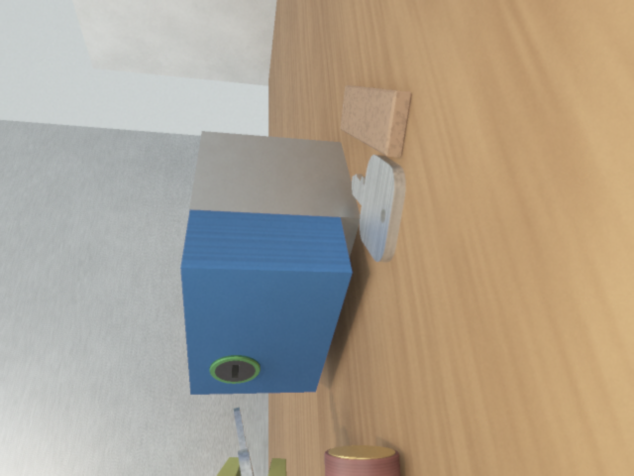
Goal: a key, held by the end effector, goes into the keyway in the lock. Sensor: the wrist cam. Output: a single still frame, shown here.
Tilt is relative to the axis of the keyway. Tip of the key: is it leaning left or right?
Left.
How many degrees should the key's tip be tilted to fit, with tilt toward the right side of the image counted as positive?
10°
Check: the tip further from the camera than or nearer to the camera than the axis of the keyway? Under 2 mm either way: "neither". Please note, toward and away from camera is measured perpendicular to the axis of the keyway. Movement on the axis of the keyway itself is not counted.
neither
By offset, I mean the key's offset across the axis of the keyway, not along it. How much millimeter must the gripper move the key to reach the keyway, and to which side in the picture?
1.0 mm to the left
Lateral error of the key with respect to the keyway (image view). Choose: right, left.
Right
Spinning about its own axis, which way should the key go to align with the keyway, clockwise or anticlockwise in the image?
It should go clockwise.
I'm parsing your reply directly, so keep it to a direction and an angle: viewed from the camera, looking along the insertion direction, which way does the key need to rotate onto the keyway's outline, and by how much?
clockwise 8°
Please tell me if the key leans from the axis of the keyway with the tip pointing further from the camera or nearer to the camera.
Further
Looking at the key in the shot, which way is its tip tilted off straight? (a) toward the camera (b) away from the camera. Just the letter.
b
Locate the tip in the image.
(236, 409)
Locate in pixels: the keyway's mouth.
(235, 371)
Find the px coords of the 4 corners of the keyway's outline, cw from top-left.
(232, 364), (239, 364), (238, 377), (231, 377)
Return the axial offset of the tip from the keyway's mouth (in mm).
14.4
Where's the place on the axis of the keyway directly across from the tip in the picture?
(233, 409)
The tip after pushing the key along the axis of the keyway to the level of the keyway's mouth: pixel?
(237, 371)
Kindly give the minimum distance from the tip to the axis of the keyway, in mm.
1.0
